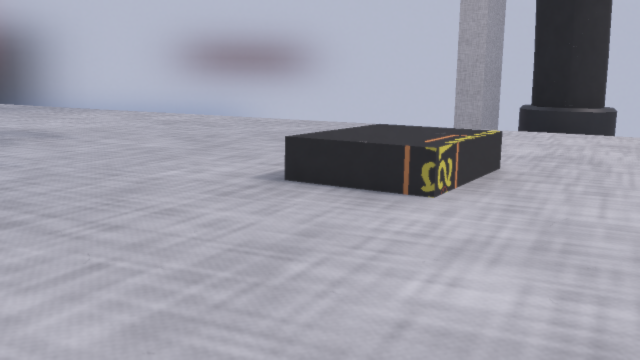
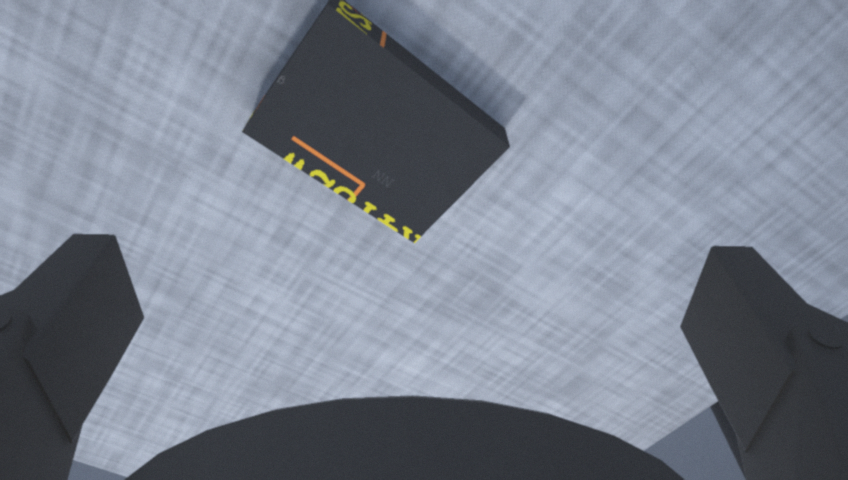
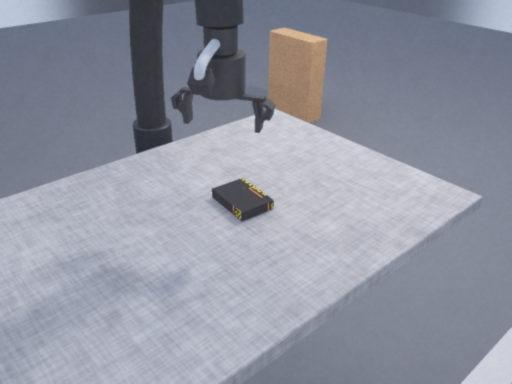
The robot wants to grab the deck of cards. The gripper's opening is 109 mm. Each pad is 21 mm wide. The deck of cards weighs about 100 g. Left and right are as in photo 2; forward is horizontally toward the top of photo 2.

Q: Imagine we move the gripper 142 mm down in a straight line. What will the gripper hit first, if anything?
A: Nothing
